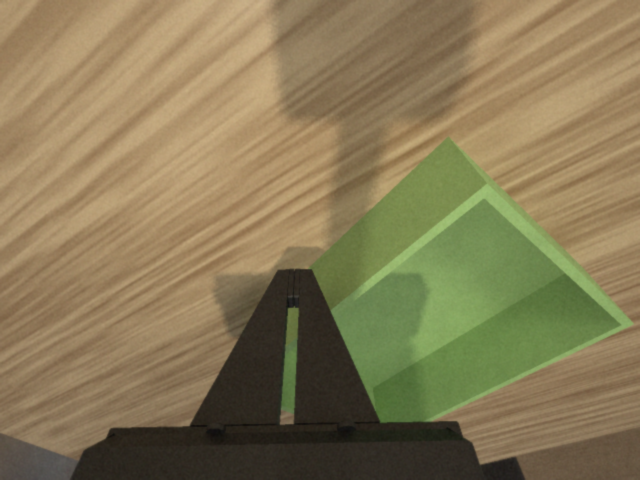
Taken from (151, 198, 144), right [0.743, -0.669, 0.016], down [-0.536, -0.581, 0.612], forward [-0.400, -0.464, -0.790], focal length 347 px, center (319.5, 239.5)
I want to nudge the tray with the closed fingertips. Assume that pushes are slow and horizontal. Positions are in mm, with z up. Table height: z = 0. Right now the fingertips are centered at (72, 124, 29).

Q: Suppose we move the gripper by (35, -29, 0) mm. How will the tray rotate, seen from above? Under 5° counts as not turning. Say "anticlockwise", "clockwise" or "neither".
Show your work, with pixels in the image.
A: The push goes from (295, 273) to (396, 269).
In the image, it goes mostly right.
The center of mass is at (403, 317). Projected to the push's height, it's at (409, 339).
The push's line passes above the center of mass.
Pushing right, above the center of mass, turns it clockwise.
Answer: clockwise

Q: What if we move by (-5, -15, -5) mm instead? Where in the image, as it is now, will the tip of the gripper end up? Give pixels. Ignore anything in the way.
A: (309, 288)

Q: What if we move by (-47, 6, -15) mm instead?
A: (226, 291)

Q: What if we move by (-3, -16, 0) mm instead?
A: (314, 295)

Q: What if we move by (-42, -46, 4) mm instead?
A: (300, 361)

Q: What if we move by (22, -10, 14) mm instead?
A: (349, 283)
